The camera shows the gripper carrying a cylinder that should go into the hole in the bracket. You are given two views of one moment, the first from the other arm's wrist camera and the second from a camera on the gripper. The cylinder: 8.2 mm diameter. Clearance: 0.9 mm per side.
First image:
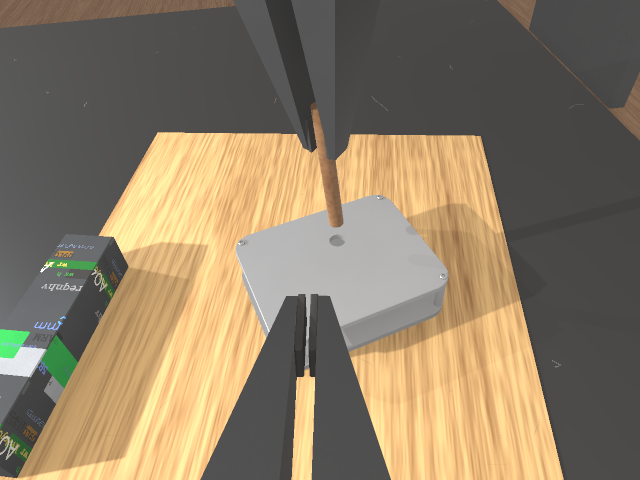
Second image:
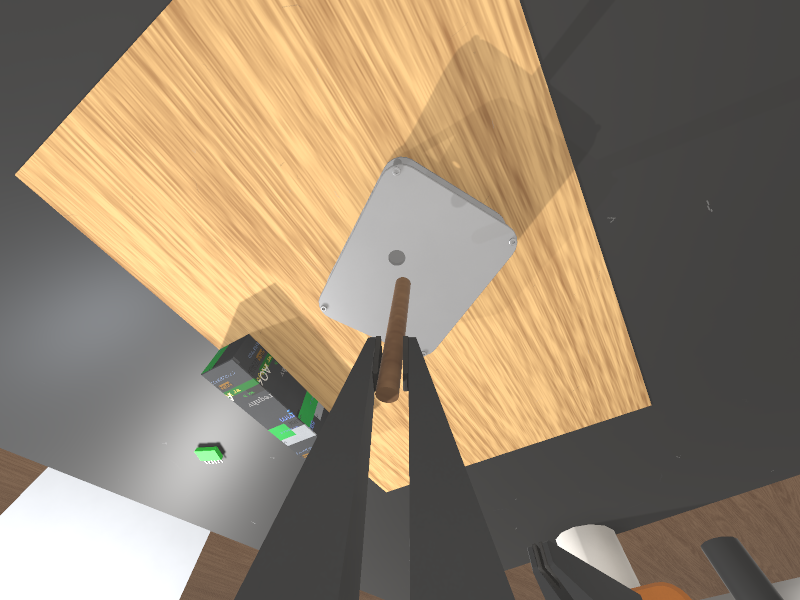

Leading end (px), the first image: [336, 222]
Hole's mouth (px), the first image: [337, 240]
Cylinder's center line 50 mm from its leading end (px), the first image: [325, 149]
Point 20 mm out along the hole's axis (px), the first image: [336, 216]
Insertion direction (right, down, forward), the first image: [0.05, 0.70, 0.72]
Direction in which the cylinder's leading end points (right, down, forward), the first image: [0.13, 0.69, 0.71]
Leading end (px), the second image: [403, 283]
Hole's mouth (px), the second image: [396, 257]
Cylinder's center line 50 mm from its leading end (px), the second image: [393, 347]
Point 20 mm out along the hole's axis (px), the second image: [395, 273]
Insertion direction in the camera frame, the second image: [0.02, -0.52, 0.85]
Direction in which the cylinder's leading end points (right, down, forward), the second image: [0.08, -0.56, 0.83]
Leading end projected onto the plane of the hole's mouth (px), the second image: [403, 266]
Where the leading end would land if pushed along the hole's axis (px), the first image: [337, 248]
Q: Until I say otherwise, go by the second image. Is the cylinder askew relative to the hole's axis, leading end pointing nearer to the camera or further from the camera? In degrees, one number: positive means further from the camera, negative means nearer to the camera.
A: -3
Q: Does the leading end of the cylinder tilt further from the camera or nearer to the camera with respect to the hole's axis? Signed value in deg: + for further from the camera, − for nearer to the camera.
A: -3
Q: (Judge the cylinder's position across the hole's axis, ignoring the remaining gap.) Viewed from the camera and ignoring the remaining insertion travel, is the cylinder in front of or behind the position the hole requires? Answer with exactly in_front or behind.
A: behind
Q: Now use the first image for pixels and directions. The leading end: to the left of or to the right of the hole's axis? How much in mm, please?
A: 0 mm
